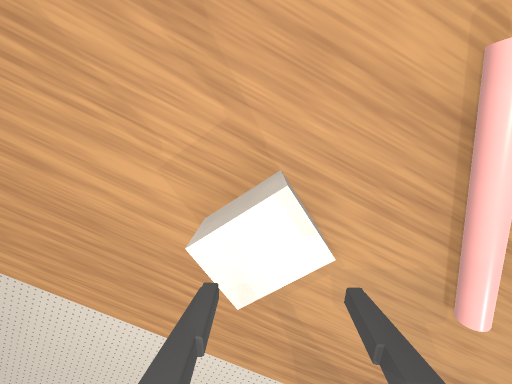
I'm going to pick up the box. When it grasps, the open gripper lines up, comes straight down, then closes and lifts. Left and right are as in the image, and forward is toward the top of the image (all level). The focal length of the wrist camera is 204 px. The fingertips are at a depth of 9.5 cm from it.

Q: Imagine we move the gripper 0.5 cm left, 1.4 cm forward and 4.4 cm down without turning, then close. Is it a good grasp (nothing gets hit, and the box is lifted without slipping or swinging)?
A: No.
